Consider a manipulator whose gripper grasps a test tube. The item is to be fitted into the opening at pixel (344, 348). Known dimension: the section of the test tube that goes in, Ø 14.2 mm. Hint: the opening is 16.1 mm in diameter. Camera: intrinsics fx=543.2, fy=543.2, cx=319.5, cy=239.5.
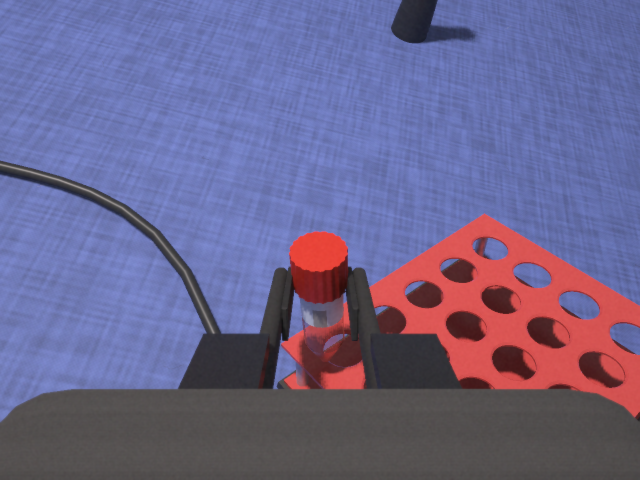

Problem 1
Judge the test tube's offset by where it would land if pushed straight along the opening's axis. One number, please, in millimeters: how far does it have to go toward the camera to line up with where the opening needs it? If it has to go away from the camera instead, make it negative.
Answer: -7.1 mm
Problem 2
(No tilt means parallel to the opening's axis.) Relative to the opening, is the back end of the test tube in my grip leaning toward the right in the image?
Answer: No
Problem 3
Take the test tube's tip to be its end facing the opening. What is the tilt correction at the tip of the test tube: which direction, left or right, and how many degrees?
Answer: Left, 2.6°
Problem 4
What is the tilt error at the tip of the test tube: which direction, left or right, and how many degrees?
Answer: Right, 2.6°
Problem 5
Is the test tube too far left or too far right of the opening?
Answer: left
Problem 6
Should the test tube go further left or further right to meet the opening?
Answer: right
